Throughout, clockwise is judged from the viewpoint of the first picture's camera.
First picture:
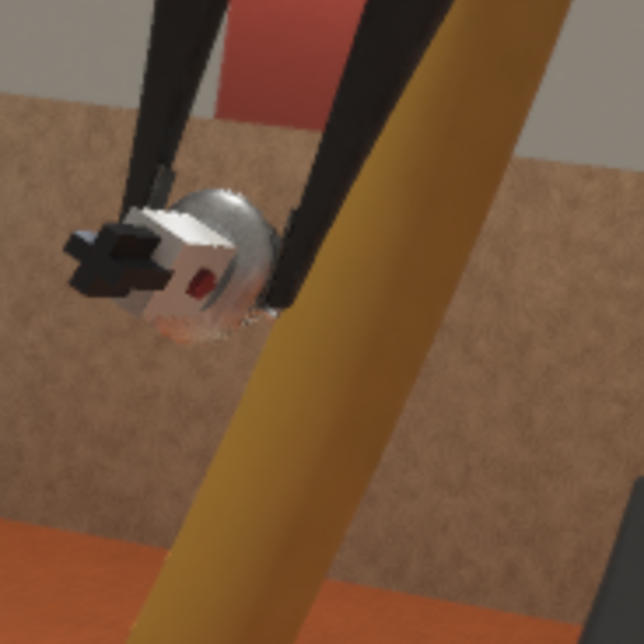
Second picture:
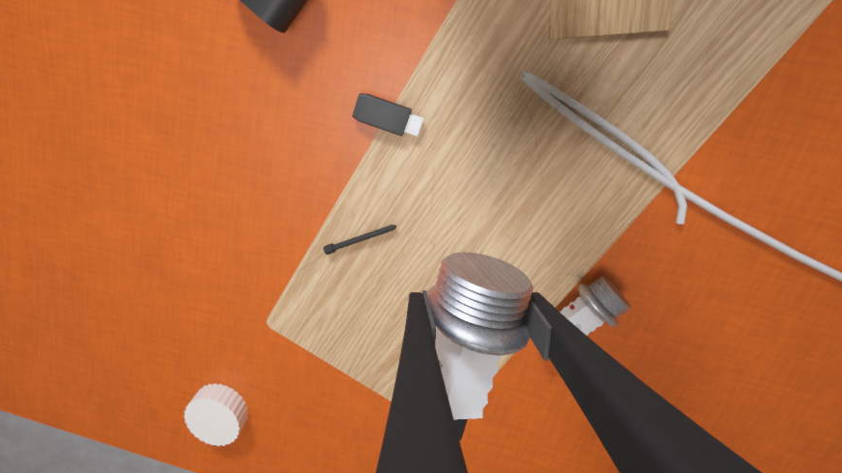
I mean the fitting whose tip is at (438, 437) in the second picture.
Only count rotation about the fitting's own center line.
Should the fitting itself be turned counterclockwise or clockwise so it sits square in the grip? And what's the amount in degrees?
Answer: Counterclockwise, 14°
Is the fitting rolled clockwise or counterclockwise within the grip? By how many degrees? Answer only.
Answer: Clockwise, 14°
